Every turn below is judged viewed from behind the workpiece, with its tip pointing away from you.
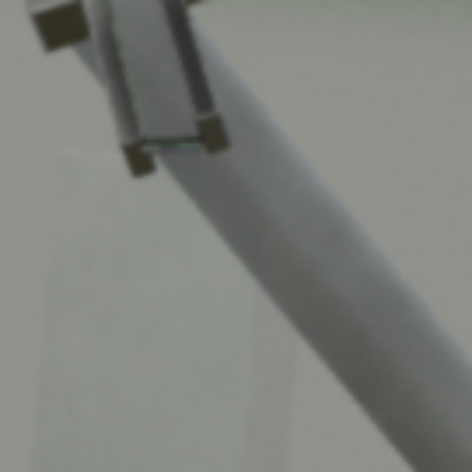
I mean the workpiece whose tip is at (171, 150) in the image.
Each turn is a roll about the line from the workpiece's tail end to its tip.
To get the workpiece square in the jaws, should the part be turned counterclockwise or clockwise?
Clockwise
